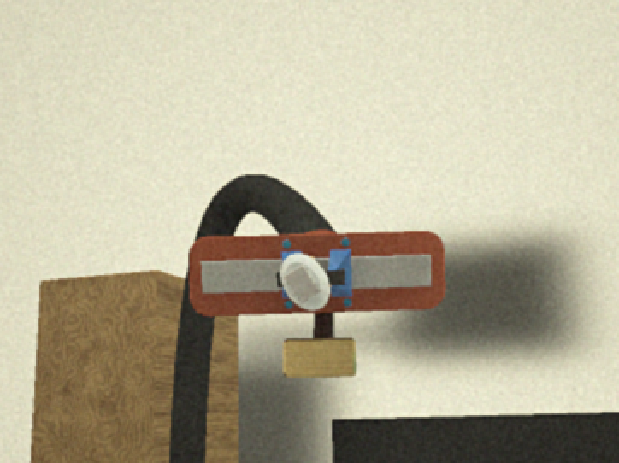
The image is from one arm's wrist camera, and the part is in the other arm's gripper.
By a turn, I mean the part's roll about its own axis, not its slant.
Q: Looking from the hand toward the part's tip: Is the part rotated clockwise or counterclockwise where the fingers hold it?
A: clockwise

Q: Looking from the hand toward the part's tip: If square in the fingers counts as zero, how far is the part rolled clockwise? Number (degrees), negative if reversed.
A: 30
